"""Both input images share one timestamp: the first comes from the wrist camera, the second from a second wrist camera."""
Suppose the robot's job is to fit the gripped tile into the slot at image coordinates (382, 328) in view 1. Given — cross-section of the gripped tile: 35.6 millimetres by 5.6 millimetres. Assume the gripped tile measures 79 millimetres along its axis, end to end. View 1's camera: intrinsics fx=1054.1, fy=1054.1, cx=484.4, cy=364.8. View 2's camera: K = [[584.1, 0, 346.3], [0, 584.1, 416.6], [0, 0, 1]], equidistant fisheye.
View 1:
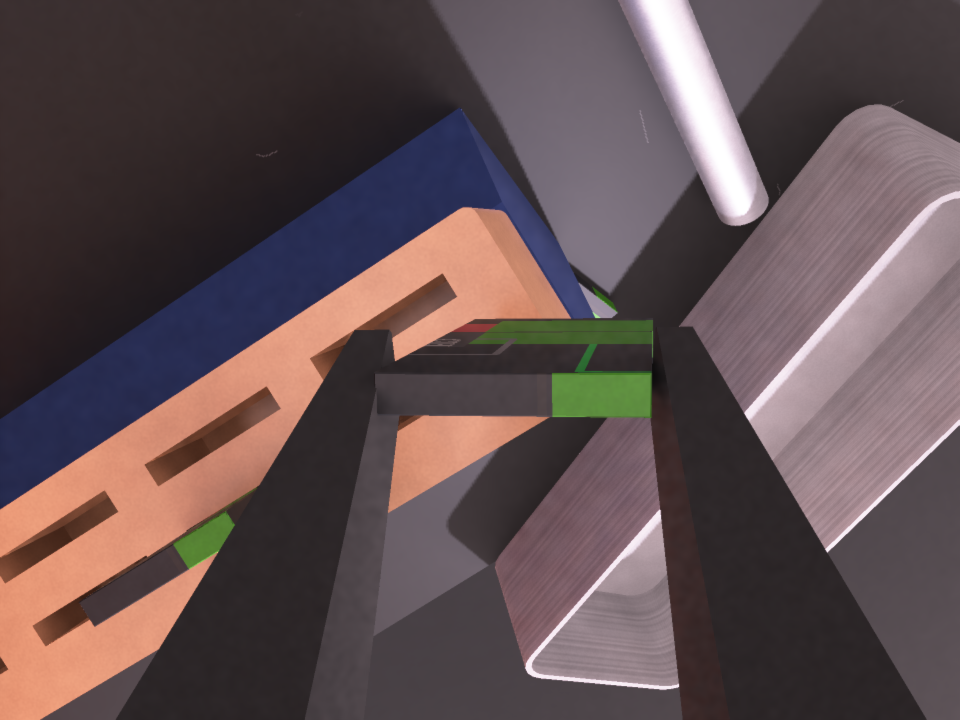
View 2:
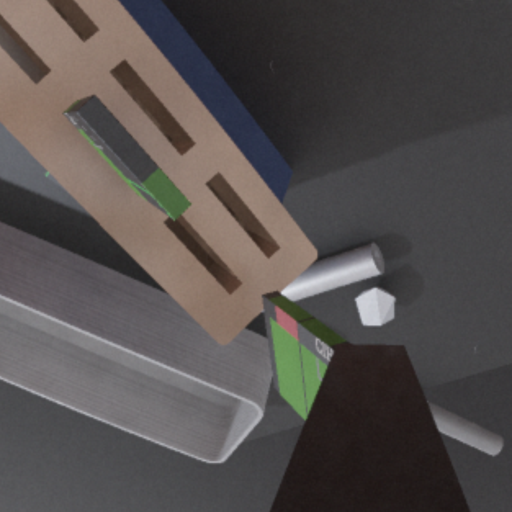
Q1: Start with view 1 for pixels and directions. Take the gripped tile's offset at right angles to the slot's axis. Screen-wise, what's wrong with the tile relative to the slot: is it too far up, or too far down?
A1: It's too far up on the screen.
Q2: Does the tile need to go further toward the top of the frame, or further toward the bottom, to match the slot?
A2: Further toward the bottom
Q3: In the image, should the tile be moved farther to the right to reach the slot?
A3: No
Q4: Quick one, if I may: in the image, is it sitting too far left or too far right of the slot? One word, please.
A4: right
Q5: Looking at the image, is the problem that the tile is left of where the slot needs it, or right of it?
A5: It's right of it.
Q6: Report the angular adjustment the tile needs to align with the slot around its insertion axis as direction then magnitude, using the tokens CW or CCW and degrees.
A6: CCW 31
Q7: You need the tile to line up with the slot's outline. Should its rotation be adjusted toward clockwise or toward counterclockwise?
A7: It should be adjusted toward counterclockwise.
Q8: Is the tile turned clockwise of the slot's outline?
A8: Yes.
